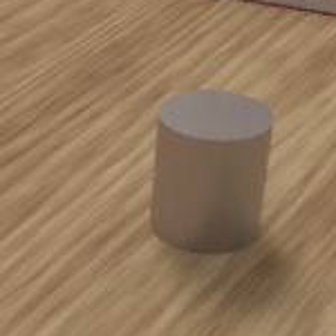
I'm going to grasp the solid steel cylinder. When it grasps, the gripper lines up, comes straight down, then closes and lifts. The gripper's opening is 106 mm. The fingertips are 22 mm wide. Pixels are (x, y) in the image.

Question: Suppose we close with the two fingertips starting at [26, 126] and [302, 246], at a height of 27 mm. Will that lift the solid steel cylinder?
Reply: No
